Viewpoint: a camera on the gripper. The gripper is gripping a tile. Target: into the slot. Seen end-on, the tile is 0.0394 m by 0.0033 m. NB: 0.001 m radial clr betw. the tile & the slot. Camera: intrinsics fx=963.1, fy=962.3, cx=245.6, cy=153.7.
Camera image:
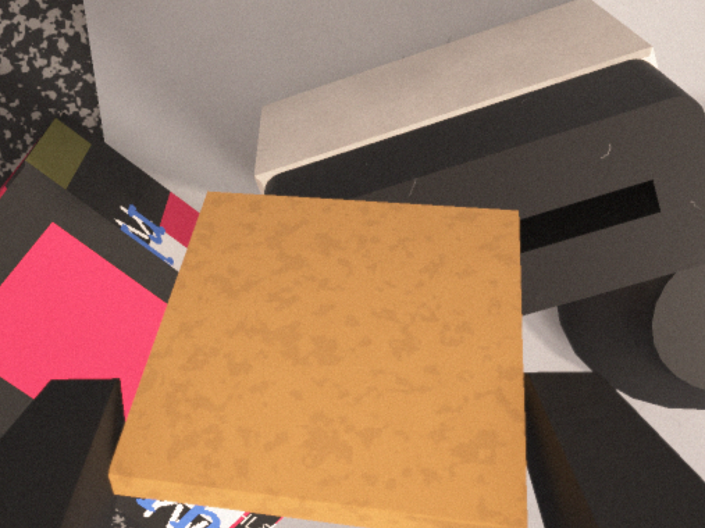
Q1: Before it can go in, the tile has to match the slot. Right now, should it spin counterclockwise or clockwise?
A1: counterclockwise
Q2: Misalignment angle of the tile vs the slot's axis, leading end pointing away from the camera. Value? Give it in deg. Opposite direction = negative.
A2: -14
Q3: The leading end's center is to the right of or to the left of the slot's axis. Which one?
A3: Left
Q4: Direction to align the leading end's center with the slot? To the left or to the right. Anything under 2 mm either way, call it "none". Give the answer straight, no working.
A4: Right
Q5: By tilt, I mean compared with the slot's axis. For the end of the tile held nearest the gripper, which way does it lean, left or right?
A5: left
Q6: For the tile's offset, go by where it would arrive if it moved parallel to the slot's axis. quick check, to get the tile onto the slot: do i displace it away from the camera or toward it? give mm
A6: away from the camera, 17.9 mm
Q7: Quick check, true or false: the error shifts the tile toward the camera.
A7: True
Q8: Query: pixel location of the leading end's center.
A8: (358, 209)
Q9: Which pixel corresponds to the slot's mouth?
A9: (512, 239)
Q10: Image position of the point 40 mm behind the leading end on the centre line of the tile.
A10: (313, 482)
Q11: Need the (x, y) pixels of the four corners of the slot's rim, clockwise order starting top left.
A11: (369, 264), (652, 179), (661, 212), (380, 294)
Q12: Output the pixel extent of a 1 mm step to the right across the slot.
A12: 7.1
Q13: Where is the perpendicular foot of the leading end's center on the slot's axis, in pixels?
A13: (534, 287)
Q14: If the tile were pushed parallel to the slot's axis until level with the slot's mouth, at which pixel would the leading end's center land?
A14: (352, 167)
